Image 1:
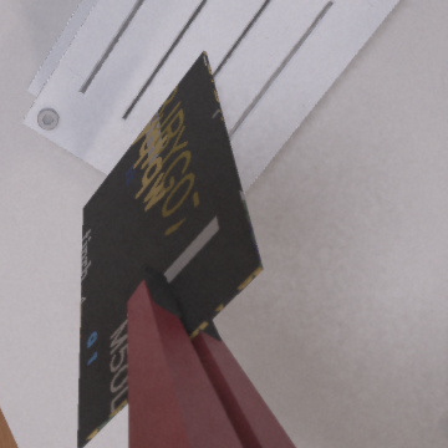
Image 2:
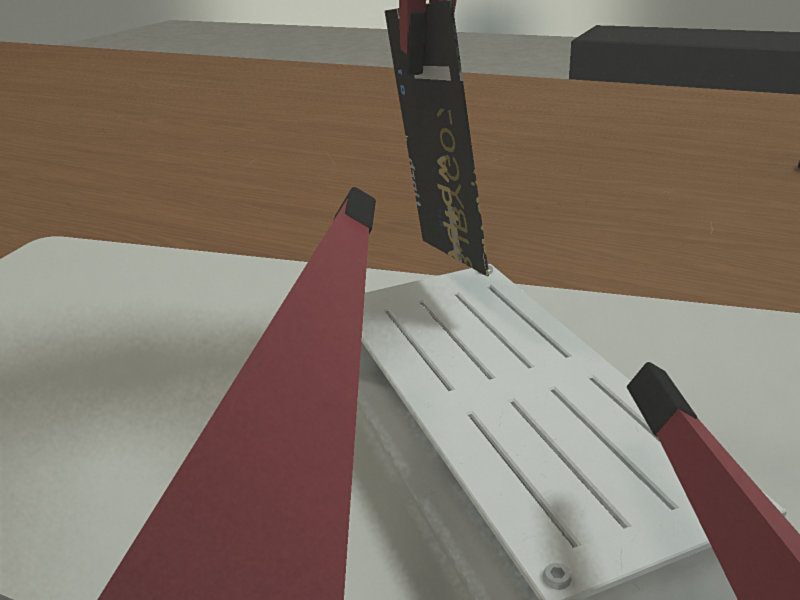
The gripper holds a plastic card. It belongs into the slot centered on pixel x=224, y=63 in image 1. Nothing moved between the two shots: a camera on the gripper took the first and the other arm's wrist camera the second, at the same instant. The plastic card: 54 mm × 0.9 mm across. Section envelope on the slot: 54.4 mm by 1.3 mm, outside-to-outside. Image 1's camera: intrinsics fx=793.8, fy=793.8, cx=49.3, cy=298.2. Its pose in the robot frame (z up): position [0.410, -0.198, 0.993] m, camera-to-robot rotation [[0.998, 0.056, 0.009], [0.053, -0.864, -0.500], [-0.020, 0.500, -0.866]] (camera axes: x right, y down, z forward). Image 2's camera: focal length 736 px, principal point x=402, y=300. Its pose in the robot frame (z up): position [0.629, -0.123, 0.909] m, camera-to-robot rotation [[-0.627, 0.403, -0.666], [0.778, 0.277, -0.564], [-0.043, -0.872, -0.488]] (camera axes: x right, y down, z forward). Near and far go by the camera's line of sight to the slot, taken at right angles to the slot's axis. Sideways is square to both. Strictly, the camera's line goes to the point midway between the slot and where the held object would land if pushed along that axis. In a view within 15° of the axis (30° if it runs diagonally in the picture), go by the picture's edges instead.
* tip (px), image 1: x=140, y=135
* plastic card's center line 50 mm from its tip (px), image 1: x=149, y=249
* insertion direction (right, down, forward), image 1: [0.02, -0.50, 0.87]
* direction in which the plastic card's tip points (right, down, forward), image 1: [0.05, -0.64, 0.77]
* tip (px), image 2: x=453, y=257
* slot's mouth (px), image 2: x=453, y=336
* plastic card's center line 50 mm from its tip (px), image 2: x=432, y=118
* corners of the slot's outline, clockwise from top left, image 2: x=421, y=302, x=424, y=302, x=491, y=375, x=488, y=376
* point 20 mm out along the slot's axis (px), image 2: x=452, y=284
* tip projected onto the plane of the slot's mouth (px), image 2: x=453, y=297
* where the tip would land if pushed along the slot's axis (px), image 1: x=135, y=116
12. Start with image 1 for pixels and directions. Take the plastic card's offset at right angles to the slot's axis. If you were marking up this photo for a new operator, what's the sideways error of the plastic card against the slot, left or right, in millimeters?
Left, 27.2 mm
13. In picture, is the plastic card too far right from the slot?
No
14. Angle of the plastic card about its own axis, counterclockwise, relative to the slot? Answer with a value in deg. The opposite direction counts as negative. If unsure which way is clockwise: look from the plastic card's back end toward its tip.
0
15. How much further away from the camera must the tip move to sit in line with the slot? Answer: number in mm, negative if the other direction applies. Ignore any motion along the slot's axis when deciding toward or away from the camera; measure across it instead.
-2.3
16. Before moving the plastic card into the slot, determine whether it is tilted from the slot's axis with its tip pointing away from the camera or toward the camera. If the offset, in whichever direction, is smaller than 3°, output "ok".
toward
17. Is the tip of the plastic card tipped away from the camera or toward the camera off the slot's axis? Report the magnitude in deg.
toward, 8°
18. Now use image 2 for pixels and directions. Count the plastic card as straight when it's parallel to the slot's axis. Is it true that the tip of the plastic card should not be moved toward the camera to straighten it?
Yes
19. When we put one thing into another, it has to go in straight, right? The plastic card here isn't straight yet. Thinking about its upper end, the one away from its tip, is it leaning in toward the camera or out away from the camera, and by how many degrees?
Out away from the camera, 7 degrees.
